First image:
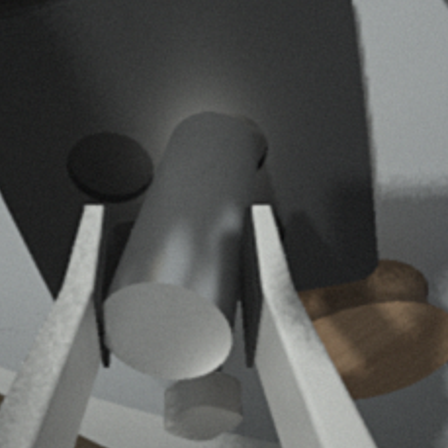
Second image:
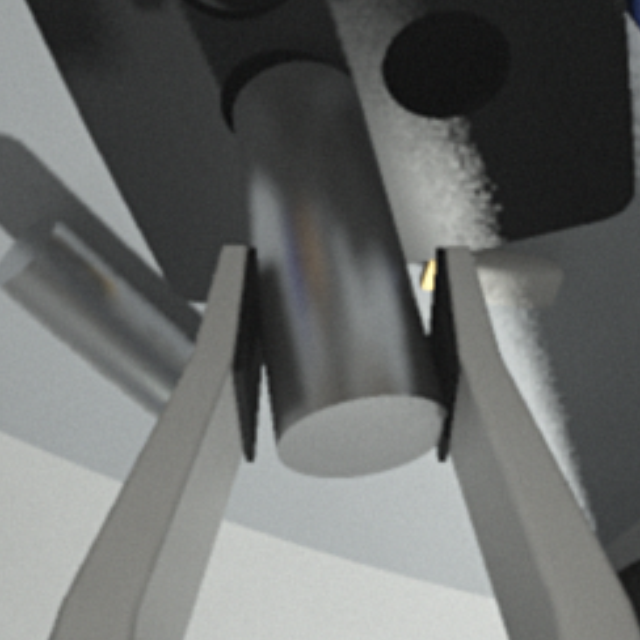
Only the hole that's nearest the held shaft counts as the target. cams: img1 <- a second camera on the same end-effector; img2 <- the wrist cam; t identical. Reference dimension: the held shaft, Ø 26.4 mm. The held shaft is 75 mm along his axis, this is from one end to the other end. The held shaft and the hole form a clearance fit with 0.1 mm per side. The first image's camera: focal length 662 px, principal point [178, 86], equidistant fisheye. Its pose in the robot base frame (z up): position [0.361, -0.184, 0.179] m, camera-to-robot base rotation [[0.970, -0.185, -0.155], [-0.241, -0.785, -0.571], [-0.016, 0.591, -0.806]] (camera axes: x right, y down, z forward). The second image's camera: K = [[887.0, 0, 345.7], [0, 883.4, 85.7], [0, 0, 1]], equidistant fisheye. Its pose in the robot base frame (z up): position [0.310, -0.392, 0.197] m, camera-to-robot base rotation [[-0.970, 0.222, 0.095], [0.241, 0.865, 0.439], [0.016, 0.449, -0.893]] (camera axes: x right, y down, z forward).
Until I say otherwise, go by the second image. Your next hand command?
Swing the held shaft's tail end 7° left and 6° towards the camera, pivoting on its leading end. Move the held shaft 3 mm left. Then guide it straight in.
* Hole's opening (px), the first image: [222, 150]
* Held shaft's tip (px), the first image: [212, 153]
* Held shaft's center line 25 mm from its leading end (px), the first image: [200, 199]
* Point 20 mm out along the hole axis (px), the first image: [222, 192]
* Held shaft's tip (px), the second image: [296, 111]
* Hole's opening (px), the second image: [283, 103]
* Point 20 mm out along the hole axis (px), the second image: [282, 164]
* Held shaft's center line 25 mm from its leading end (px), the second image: [314, 200]
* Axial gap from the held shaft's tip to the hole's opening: 2 mm
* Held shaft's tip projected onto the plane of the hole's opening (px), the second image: [296, 105]
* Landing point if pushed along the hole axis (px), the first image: [213, 148]
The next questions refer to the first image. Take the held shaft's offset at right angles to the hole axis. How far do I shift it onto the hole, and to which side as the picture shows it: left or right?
3 mm to the right
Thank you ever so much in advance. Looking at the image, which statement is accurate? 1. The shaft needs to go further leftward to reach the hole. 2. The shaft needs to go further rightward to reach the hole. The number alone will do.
2
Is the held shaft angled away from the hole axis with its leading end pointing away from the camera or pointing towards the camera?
Away
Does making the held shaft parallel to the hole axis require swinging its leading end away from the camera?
No
